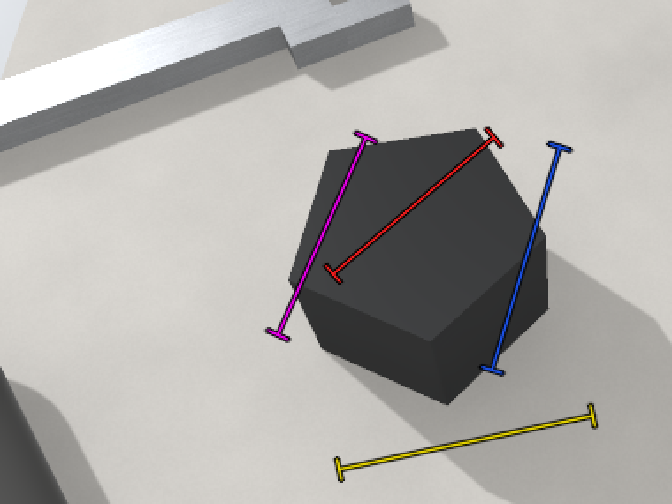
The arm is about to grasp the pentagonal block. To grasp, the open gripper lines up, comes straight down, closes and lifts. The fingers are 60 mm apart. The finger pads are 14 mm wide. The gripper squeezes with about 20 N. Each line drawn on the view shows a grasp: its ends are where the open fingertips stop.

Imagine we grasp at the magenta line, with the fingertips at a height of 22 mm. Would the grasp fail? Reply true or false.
false
